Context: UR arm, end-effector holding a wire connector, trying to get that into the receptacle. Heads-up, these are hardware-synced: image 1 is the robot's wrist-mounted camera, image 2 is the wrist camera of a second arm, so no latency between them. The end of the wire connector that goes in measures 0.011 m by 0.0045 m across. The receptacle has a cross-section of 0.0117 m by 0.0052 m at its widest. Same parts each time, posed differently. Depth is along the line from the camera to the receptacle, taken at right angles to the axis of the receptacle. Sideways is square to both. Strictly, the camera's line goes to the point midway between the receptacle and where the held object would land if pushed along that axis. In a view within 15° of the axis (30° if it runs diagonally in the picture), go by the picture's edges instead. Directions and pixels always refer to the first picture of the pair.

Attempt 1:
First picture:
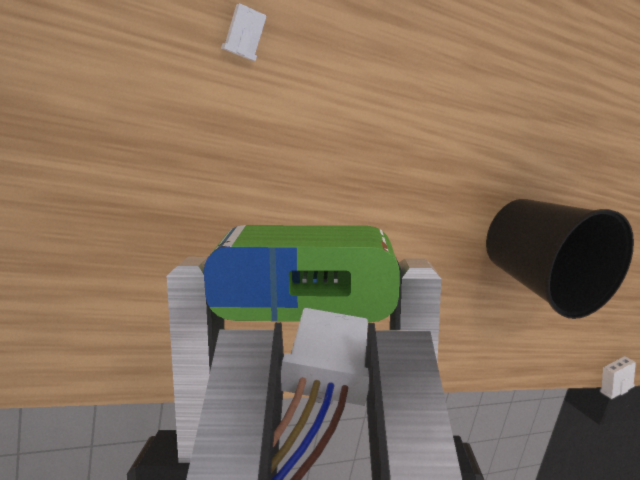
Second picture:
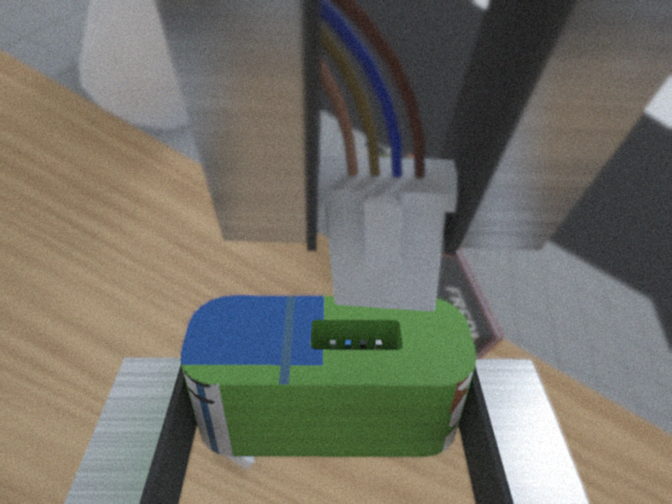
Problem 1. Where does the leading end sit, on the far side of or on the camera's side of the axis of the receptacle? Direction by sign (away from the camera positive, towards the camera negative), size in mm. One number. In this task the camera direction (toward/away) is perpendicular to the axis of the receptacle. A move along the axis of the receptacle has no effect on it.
3.2
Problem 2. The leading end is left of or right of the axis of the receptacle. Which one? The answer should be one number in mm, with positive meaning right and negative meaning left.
3.0
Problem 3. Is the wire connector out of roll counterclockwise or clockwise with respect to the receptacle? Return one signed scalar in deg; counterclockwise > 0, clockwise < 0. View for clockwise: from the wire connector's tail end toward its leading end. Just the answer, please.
-8
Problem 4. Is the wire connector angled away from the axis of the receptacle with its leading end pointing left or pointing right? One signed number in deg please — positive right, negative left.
4
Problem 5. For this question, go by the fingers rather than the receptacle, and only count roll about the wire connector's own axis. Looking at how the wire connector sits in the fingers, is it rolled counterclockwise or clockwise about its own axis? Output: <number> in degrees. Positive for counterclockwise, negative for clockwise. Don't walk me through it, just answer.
-8
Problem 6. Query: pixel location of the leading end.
(333, 323)
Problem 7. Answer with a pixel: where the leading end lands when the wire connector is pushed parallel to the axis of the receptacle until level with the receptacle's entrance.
(334, 300)

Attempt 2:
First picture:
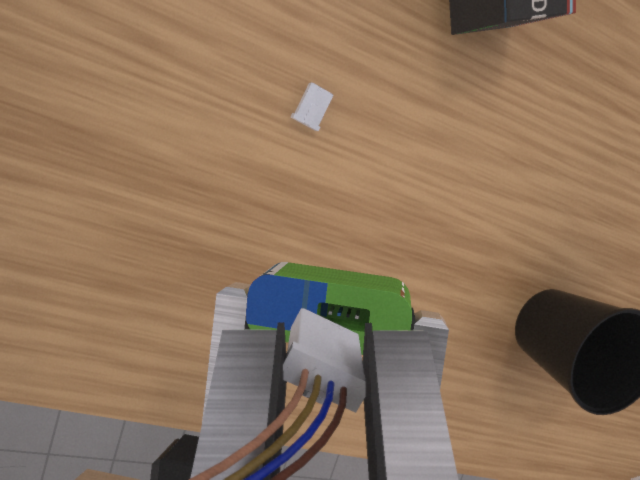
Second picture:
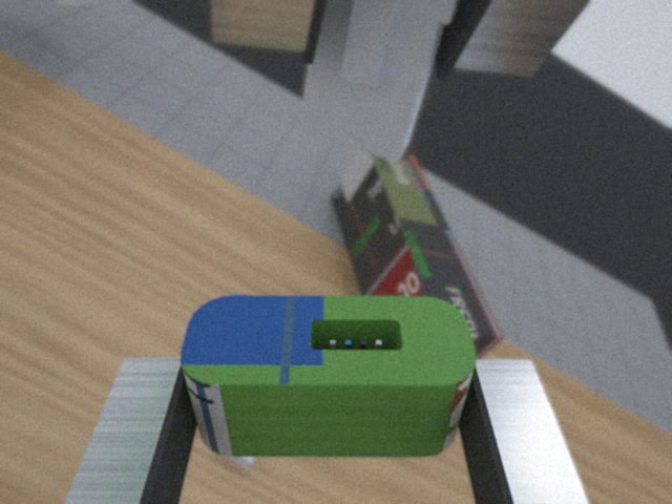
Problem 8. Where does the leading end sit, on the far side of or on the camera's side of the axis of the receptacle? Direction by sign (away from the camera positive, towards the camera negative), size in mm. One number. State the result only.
-4.3
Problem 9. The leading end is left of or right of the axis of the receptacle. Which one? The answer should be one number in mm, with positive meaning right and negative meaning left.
-2.1
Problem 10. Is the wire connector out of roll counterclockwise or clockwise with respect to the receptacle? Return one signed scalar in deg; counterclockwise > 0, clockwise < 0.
-20
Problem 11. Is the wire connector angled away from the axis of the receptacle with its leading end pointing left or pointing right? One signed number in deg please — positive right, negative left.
-10
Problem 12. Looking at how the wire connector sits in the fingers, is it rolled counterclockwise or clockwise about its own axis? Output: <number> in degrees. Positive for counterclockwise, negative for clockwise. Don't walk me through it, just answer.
-27
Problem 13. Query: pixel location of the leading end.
(324, 331)
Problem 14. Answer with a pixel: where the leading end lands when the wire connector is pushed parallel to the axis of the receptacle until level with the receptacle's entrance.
(340, 295)

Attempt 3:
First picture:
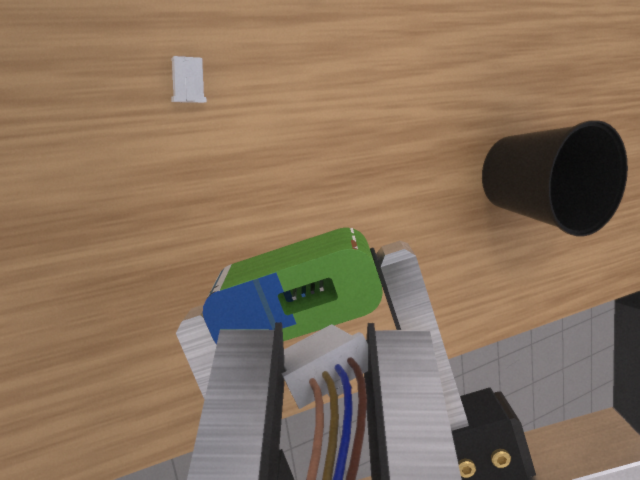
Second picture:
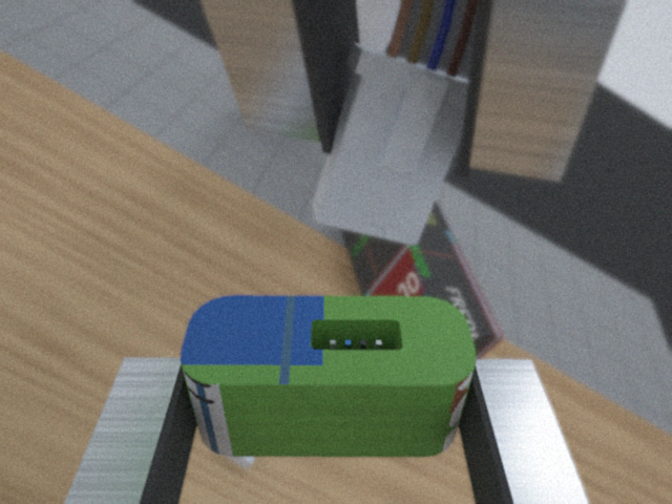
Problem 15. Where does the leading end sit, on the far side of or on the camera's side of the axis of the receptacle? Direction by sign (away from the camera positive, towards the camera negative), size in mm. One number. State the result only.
1.8
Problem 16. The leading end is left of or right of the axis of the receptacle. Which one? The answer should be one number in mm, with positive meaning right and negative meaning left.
0.7
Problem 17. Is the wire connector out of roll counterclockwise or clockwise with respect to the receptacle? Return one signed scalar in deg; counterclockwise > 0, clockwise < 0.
5
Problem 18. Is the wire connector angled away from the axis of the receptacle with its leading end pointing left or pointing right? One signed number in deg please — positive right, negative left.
-11
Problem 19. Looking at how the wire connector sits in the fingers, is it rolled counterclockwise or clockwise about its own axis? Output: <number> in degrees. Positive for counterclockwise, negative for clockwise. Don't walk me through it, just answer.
26
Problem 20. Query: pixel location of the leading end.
(309, 350)
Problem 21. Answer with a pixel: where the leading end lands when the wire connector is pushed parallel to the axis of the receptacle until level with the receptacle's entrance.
(310, 304)

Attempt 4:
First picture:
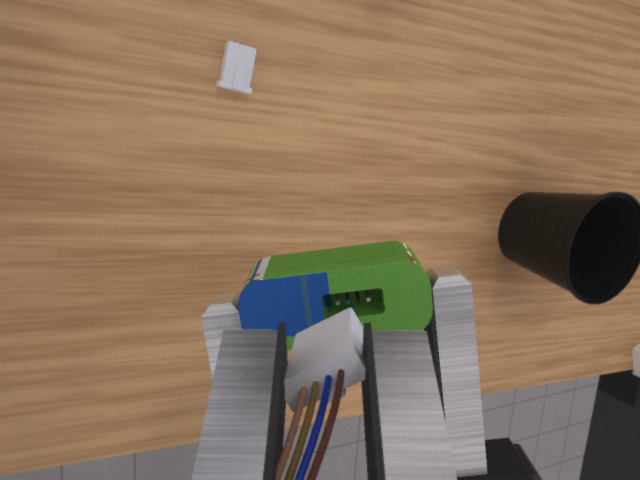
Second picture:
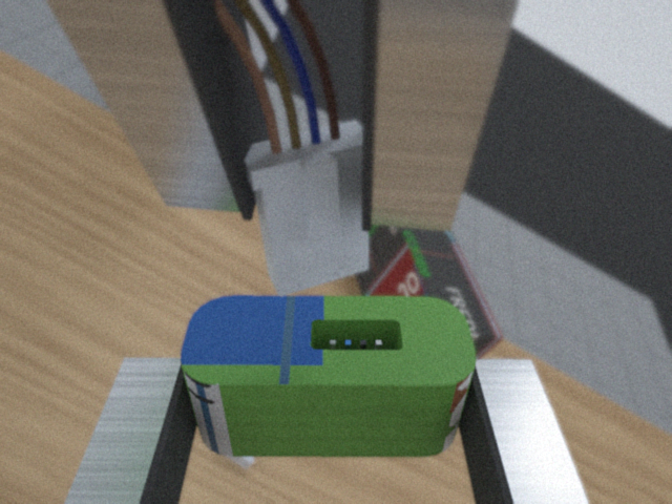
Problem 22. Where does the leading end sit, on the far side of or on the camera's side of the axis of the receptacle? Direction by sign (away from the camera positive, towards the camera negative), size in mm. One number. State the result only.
0.3
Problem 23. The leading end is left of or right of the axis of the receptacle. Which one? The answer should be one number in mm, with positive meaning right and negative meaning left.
-4.7
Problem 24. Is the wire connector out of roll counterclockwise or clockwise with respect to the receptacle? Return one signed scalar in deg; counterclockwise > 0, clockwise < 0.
22
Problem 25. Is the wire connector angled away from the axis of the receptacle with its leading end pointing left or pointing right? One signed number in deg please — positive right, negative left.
4
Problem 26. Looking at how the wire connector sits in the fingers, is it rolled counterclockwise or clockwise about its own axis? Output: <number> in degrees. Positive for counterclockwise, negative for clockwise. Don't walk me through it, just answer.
29
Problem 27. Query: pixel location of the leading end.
(329, 330)
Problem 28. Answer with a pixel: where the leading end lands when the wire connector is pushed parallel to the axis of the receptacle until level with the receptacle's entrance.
(328, 307)
